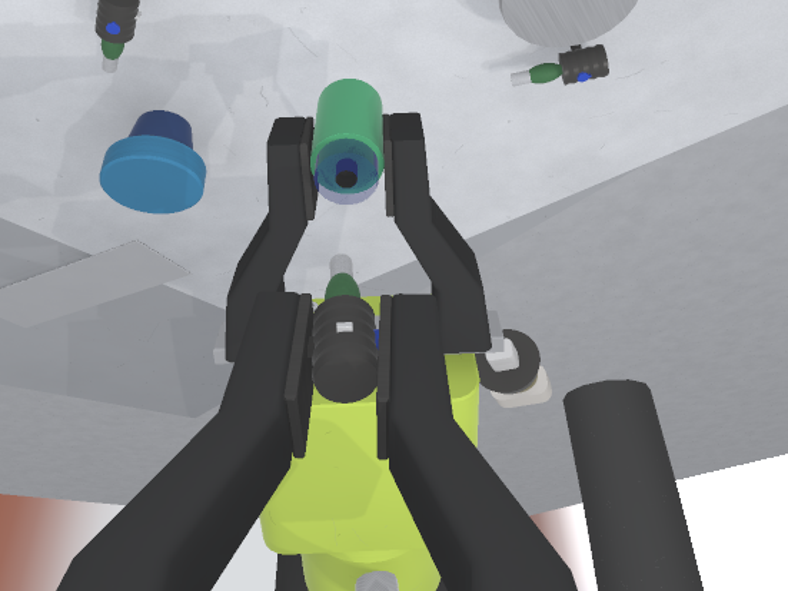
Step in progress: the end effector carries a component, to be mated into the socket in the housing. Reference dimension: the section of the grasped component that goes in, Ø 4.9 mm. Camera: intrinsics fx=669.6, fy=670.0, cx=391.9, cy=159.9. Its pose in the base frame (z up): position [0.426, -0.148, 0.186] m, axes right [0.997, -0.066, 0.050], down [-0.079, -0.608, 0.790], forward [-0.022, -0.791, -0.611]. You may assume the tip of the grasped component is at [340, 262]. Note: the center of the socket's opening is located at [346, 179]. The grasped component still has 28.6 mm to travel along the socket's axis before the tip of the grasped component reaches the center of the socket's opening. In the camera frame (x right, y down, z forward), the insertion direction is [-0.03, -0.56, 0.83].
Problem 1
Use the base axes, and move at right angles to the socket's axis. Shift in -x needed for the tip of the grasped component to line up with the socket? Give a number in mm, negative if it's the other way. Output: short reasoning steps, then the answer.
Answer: Move right ≈ 0.2 mm, along [0.99, -0.15, 0.05]
Move away from the camera ≈ -1.7 mm, along [-0.16, -0.94, 0.31]
x: 0.2 × 0.99 + -1.7 × -0.16 = 0.5 mm
Answer: -0.5

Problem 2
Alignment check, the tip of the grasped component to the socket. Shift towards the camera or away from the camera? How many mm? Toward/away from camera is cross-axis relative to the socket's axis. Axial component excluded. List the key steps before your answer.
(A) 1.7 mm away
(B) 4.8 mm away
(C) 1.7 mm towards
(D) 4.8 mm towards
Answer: Tip at [340, 262], socket at [346, 179]
Gap along the axis ≈ 28.6 mm
Pushed straight in, it lands at [345, 184]
Its miss has a component of 5.5 px away from the camera
Scale that way ≈ 3.19 px/mm
Offset = 5.5 / 3.19 = 1.7 mm
Answer: C

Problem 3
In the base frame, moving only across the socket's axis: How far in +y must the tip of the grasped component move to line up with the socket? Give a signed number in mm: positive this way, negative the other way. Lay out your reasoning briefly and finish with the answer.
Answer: Move right ≈ 0.2 mm, along [0.99, -0.15, 0.05]
Move away from the camera ≈ -1.7 mm, along [-0.16, -0.94, 0.31]
y: 0.2 × -0.15 + -1.7 × -0.94 = 1.6 mm
Answer: 1.6

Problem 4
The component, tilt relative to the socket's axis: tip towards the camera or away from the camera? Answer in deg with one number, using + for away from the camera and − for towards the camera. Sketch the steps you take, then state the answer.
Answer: Tip at [340, 262]
30 mm back along its center line: [345, 363]
If it were straight, that would be at [334, 375]
The difference has a component of 11.8 px towards the camera
At about 3.61 px/mm, that's 11.8 / 3.61 = 3.3 mm
Its back end leans asin(3.3 / 30) = 6° that way, so its tip points away from the camera
Answer: 6

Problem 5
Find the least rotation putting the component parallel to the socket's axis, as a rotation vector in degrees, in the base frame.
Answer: [6, -4, 1]

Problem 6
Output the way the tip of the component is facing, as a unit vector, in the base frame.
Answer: [-0.08, -0.40, -0.91]

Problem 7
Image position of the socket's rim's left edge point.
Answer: [335, 178]

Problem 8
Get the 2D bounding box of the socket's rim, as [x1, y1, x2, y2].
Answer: [335, 170, 357, 188]

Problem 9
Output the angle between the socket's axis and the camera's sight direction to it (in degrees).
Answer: 36

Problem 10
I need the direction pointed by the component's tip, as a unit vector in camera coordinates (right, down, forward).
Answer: [-0.10, -0.47, 0.88]
